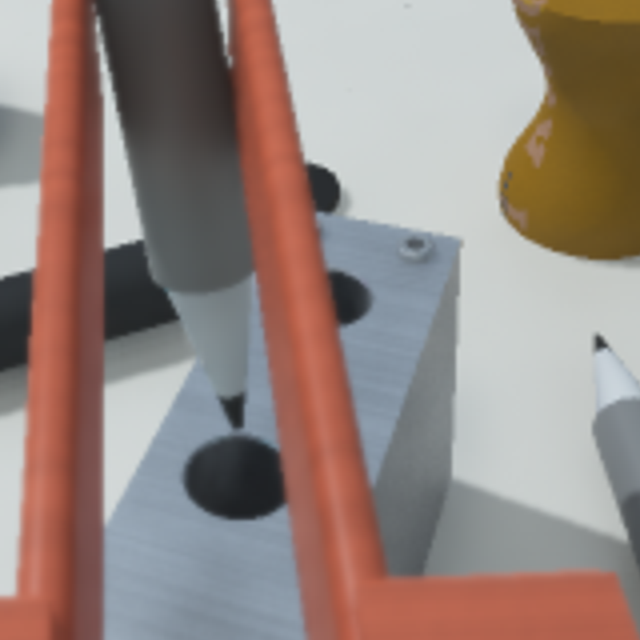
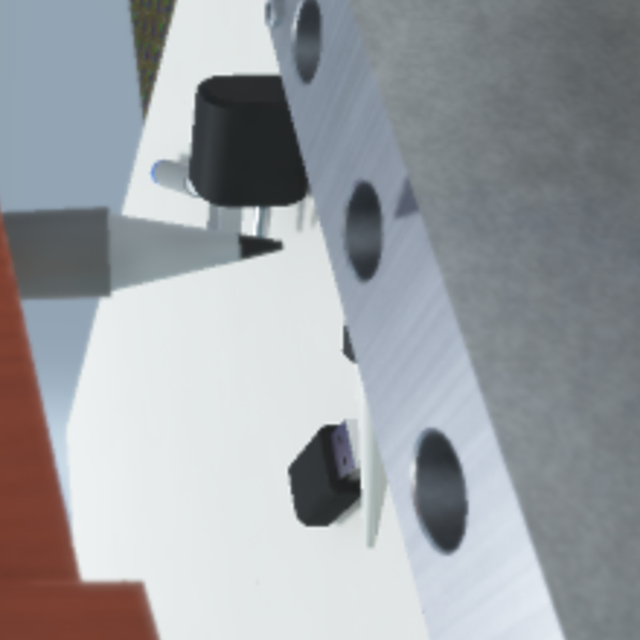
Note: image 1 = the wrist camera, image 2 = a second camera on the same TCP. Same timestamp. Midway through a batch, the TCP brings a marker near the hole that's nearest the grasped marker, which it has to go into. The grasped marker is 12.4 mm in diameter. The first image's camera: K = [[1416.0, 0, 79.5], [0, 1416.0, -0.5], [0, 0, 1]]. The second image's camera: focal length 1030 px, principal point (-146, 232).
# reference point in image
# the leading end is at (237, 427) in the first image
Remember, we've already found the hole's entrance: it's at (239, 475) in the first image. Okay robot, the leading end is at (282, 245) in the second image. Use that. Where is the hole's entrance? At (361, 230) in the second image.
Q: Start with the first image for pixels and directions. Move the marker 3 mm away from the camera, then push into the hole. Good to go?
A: No. Swing the marker's rear end 7° right and 7° towards the camera, pivoting on its leading end. Then make that move, and slide it straight in.
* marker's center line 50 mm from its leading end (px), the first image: (160, 24)
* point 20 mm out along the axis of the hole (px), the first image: (233, 345)
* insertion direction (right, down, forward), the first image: [0.09, 0.89, 0.45]
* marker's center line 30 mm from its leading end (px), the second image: (47, 254)
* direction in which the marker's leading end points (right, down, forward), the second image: [0.96, -0.04, -0.26]
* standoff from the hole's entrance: 11 mm
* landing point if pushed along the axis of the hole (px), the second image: (370, 244)
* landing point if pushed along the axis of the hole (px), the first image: (241, 496)
